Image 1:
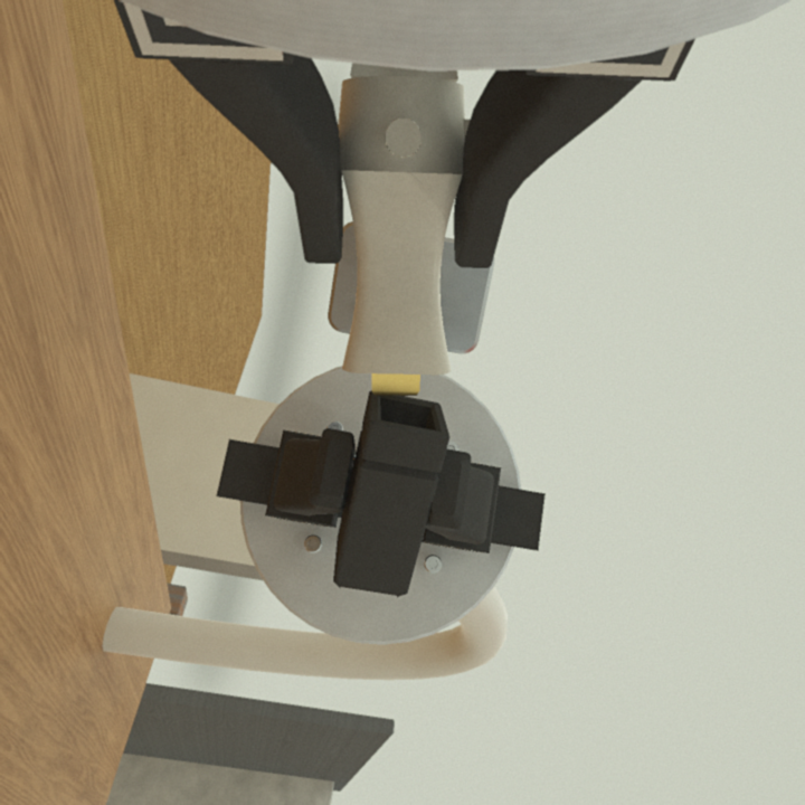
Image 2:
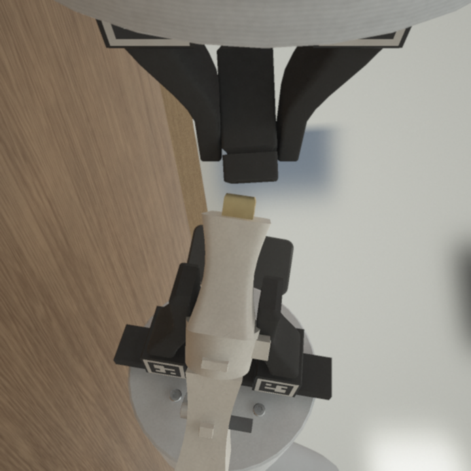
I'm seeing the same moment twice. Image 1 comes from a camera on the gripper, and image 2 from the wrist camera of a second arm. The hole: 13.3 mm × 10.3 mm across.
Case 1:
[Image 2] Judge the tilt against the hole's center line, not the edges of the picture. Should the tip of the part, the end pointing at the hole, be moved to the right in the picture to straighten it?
No

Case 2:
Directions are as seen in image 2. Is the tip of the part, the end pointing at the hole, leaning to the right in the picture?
Yes

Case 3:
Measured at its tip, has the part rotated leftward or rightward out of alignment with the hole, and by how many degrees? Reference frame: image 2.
Rightward, 11°

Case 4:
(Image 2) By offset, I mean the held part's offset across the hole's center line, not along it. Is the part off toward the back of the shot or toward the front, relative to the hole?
Toward the front

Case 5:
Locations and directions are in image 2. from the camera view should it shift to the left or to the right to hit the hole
to the right

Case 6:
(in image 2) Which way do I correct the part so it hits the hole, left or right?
right
